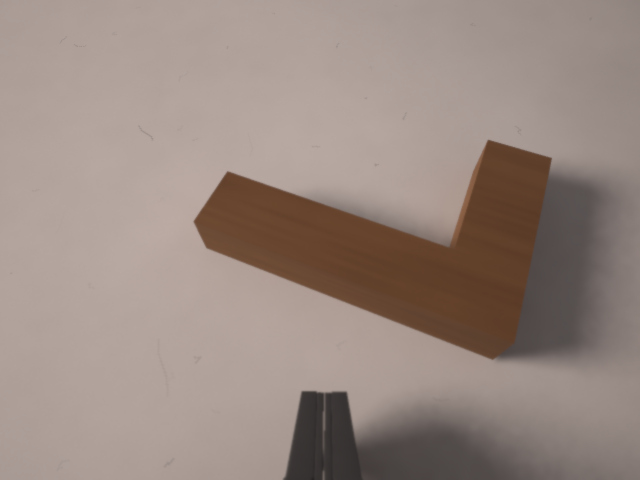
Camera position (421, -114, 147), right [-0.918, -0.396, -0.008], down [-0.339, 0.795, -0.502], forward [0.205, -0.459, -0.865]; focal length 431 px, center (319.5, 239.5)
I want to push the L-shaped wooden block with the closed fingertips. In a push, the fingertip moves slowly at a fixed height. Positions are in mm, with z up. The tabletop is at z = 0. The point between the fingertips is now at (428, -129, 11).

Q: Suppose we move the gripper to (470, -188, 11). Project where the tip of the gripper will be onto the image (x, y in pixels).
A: (280, 222)

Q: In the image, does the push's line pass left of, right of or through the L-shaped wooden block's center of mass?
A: Left of it

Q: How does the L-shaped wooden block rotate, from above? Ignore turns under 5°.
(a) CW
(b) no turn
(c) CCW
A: a
